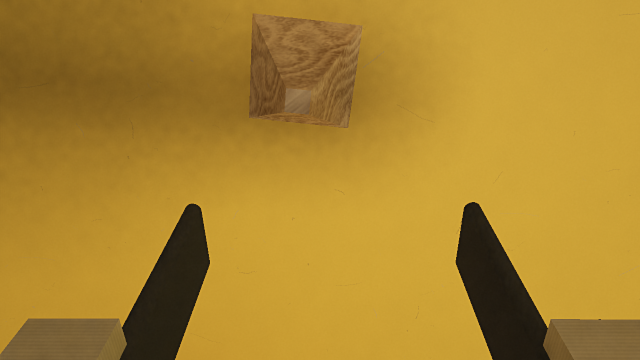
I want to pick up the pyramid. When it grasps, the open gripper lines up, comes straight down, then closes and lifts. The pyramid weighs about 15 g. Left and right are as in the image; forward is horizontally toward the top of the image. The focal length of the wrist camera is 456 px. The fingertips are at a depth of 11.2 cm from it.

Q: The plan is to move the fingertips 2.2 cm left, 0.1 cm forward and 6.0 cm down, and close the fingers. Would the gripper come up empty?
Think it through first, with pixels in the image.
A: Open fingertips: (184, 138) and (356, 136)
Their height above the table: 3.0 cm
Way in: clear.
The fingers overlap it by 0.3 cm from their tips.
They meet a corner or a slope.
That's too steep for friction to hold.
Answer: Yes.

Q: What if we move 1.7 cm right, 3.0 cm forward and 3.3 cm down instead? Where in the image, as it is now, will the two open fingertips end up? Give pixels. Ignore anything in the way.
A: (283, 80) and (508, 77)

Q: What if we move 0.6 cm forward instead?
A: (203, 217) and (462, 216)

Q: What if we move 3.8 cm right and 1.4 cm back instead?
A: (357, 282) and (599, 282)

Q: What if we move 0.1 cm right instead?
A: (208, 236) and (461, 236)

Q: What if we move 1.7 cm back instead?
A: (213, 288) and (450, 288)

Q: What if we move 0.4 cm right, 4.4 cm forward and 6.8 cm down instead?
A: (250, 8) and (437, 5)
